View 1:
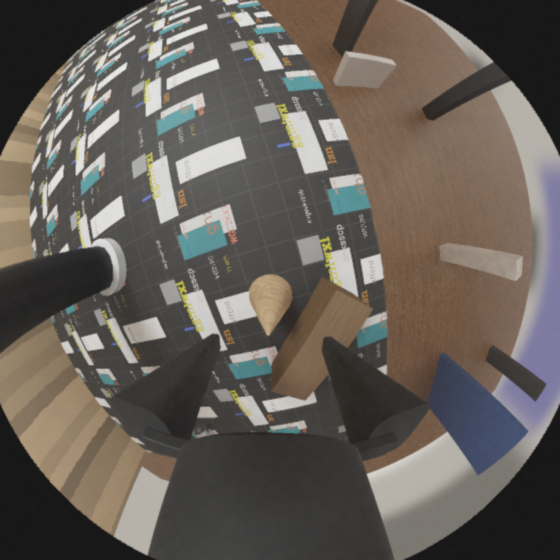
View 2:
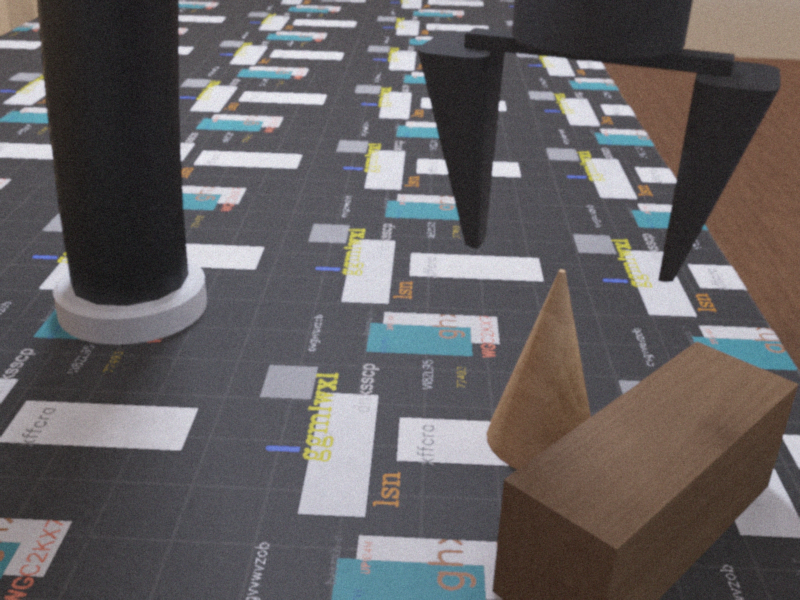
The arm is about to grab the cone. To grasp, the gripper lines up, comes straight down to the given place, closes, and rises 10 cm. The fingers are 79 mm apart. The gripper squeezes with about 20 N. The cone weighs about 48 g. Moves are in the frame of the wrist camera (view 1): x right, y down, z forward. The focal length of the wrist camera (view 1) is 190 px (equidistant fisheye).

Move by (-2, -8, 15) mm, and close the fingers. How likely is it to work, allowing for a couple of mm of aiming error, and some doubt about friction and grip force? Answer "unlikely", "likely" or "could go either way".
likely

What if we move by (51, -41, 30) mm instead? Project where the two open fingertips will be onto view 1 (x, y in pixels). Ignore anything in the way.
(285, 287) and (367, 288)

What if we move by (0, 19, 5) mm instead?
(223, 361) and (319, 363)
